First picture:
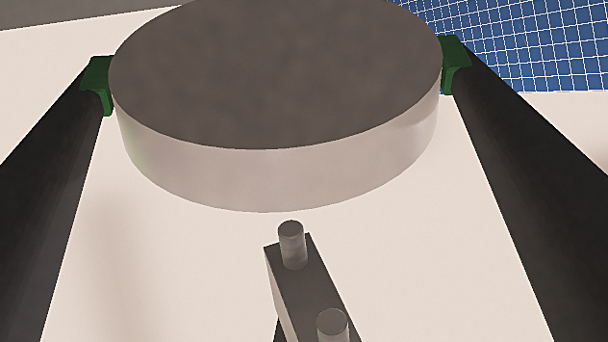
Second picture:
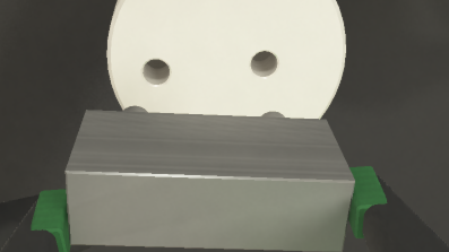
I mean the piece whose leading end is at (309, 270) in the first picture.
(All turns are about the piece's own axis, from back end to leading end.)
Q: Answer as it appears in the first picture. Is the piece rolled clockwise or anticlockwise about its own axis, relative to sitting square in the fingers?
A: Anticlockwise
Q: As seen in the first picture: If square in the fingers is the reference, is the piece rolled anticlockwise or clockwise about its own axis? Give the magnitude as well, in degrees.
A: 7° anticlockwise
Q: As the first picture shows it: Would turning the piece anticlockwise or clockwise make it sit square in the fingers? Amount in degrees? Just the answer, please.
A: 7° clockwise
